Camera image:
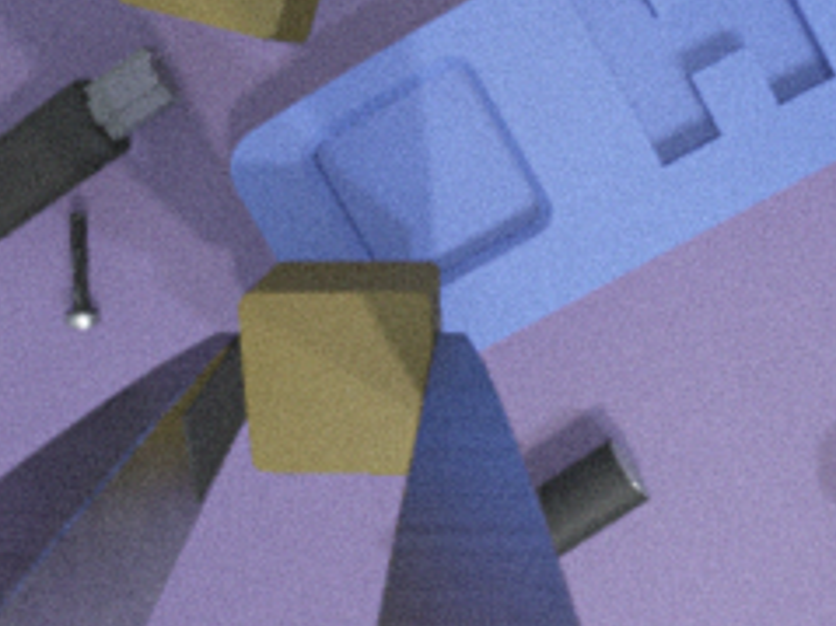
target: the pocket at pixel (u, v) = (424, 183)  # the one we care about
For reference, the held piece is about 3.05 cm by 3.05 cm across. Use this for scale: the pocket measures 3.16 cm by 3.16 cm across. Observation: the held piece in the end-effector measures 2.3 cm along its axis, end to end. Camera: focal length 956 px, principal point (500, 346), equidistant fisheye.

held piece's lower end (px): (357, 343)
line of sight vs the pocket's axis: 9.2°
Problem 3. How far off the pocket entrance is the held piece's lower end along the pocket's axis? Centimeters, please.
Can't tell exactly when looking along the axis: probably 0.10 to 1.90 cm. A look from the side would settle it.
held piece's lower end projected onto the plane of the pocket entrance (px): (361, 338)
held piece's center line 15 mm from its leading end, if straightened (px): (340, 366)
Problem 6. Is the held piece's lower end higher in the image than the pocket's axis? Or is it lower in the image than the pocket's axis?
lower
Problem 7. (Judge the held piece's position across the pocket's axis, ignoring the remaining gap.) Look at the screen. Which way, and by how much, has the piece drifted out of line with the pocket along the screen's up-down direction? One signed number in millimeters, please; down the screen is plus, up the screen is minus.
+28.2 mm
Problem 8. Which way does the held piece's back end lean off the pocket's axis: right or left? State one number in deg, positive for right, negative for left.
2.9
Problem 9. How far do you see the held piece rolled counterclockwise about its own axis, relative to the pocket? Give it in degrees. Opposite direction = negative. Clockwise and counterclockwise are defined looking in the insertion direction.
-29.6
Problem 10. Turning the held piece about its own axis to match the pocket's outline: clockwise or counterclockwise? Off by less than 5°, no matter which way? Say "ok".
counterclockwise
